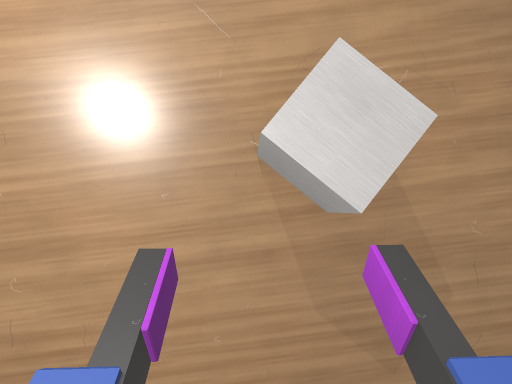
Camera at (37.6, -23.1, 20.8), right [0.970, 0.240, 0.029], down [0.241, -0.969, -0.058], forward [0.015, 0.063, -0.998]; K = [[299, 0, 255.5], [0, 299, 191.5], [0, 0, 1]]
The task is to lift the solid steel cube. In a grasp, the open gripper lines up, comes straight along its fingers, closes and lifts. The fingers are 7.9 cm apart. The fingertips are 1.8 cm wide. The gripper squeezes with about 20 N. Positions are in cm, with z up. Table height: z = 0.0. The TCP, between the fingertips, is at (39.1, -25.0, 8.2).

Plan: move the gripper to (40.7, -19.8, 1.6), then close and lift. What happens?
A finger hits the solid steel cube on the way in.

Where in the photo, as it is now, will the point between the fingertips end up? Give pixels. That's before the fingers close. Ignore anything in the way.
(306, 171)

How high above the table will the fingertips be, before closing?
1.6 cm

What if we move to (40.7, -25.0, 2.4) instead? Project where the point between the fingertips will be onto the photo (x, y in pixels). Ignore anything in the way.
(289, 251)

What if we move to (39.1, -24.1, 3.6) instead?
(268, 231)

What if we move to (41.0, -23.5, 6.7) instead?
(314, 235)

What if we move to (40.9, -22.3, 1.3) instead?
(300, 209)

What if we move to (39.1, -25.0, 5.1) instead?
(266, 251)

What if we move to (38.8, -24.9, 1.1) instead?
(258, 240)

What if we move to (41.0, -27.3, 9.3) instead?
(308, 340)

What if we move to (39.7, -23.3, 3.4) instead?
(281, 222)
